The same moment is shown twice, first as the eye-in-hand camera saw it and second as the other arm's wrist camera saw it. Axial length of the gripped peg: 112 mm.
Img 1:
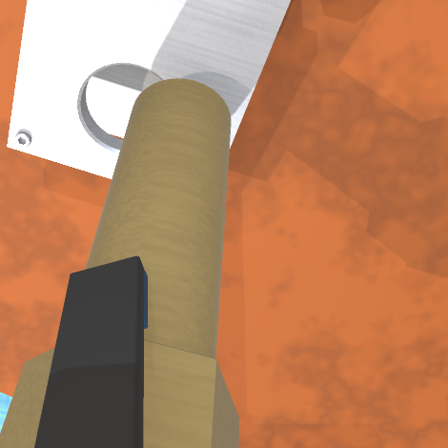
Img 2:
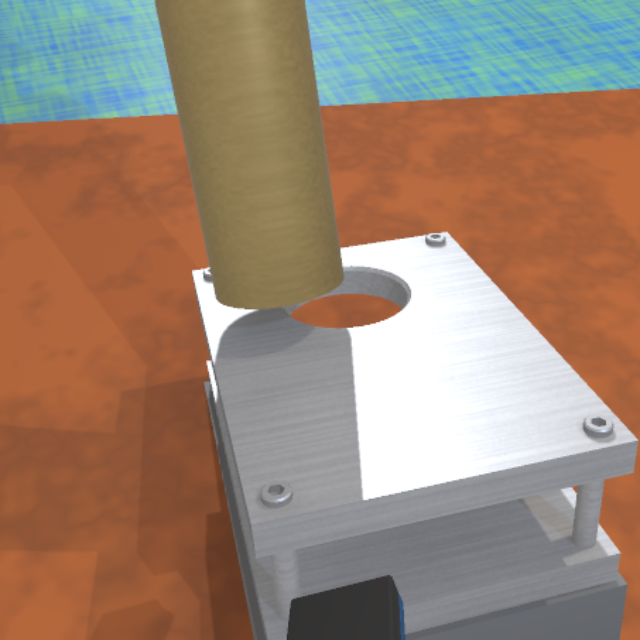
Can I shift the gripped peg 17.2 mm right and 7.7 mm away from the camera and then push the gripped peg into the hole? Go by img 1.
Not yet. That move goes the wrong way. Swing the gripped peg's tail end 3° left and 9° toward the camera, pivoting on its tip. Move the gripped peg 17.2 mm left and 7.7 mm away from the camera. Then push it straight in.
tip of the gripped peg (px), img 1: (180, 121)
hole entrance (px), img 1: (126, 111)
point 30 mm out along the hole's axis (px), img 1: (107, 158)
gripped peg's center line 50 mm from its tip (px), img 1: (158, 245)
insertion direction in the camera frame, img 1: [0.16, -0.53, 0.83]
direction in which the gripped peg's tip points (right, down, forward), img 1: [0.15, -0.66, 0.74]
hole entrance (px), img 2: (345, 295)
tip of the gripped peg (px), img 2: (280, 285)
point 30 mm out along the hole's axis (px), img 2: (338, 182)
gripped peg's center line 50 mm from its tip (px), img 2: (241, 66)
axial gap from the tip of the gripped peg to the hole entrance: 9.4 mm
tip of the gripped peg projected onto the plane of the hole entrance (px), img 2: (283, 319)
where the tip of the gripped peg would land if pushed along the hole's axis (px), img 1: (183, 107)

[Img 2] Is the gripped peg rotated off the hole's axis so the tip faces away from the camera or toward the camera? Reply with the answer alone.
toward
